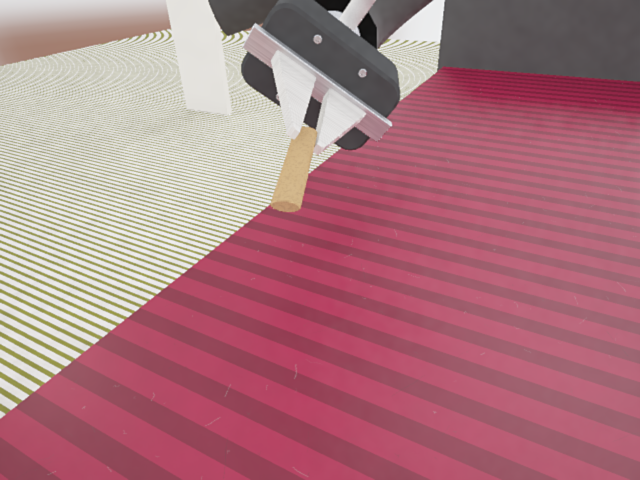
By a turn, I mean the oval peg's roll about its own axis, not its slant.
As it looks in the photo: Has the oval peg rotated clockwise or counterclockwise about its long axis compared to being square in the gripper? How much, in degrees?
30 degrees counterclockwise
